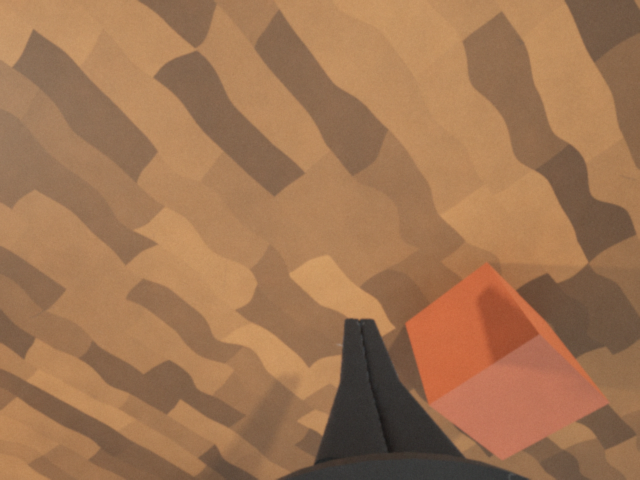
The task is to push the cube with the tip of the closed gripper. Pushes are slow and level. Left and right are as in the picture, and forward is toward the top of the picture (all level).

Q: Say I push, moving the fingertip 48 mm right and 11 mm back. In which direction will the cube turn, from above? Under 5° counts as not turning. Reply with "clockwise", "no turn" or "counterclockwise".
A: clockwise

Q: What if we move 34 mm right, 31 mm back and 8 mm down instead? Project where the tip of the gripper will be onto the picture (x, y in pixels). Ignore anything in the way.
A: [449, 378]

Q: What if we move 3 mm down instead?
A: [358, 316]

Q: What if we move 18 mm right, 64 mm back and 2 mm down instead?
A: [397, 453]

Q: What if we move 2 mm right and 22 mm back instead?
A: [361, 377]

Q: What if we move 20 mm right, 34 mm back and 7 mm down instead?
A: [409, 386]

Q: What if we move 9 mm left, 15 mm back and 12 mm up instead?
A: [327, 391]
